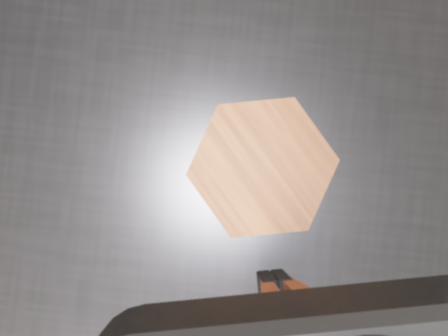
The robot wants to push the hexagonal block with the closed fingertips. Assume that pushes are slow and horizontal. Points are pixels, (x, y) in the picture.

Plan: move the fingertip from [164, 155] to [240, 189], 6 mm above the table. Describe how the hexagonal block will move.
It slides, and turns counterclockwise by about 30° (seen from above).
